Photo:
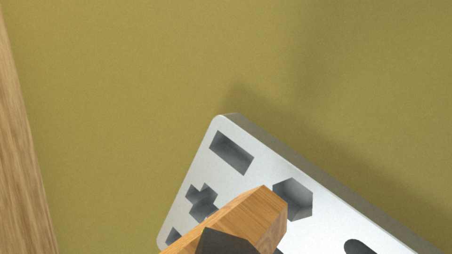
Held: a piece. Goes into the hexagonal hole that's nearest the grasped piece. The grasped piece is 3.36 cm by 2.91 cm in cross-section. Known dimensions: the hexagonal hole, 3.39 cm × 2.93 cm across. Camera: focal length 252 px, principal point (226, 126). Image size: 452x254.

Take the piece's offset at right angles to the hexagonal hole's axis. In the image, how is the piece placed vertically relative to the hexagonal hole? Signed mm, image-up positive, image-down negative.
+6.4 mm

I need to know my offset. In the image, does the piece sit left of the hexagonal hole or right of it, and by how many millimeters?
Left of it, 5.5 mm
